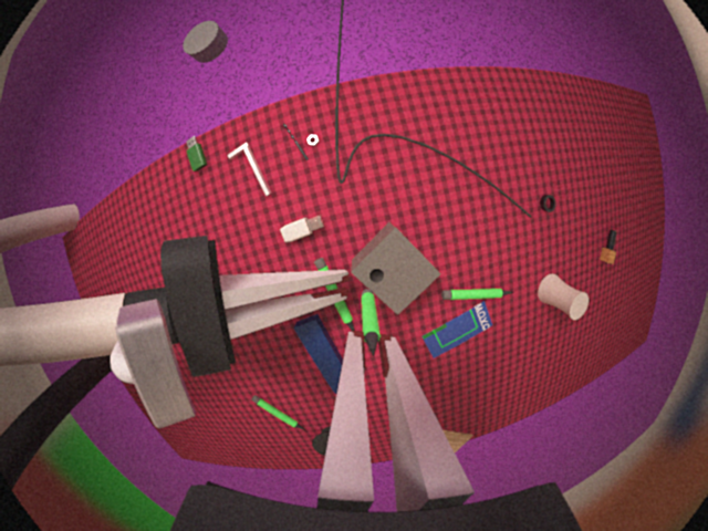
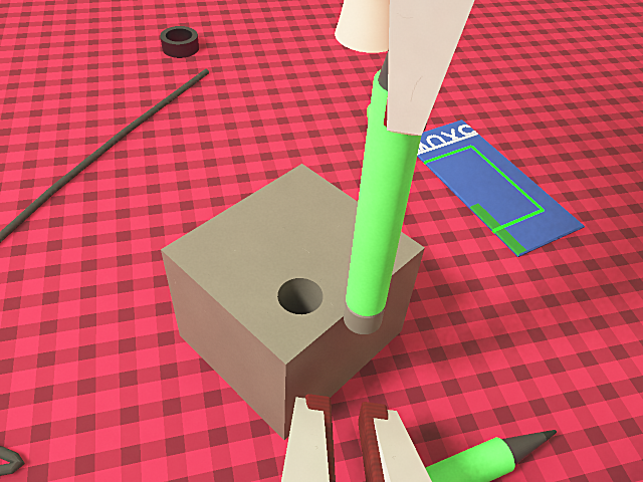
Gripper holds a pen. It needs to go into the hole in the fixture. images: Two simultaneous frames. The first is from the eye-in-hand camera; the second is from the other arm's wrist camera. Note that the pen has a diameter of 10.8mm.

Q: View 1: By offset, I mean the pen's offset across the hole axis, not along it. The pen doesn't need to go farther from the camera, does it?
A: No, it doesn't.
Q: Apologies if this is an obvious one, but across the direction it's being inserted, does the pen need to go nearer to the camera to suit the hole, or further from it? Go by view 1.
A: nearer
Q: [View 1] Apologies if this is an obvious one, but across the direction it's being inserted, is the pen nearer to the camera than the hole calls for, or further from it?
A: further
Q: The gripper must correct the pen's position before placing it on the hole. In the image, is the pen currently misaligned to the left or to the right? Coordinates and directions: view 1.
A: To the left
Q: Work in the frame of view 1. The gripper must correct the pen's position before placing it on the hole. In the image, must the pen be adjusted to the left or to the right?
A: To the right
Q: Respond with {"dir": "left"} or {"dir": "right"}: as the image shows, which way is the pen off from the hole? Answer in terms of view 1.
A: {"dir": "left"}
